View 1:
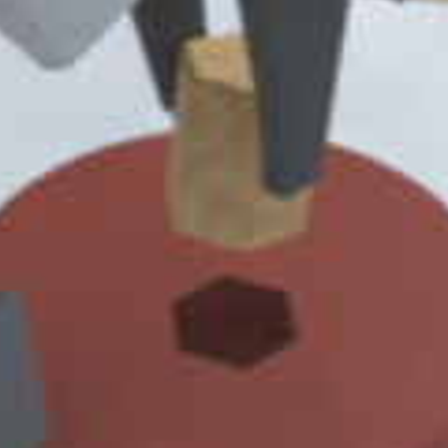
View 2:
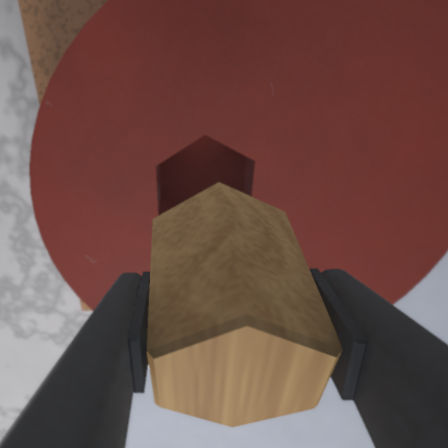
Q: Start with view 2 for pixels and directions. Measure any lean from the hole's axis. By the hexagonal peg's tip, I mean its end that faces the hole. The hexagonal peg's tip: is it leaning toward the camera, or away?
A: toward
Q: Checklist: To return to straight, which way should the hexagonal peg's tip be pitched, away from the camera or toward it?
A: The tip should be pitched 9° away from the camera.
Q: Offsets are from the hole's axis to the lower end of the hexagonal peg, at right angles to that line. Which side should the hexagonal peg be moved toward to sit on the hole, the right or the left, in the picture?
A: left
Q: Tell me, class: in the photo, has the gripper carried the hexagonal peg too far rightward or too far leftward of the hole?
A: It has carried it too far rightward.
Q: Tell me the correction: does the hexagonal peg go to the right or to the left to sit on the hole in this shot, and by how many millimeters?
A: To the left, 1 millimeter
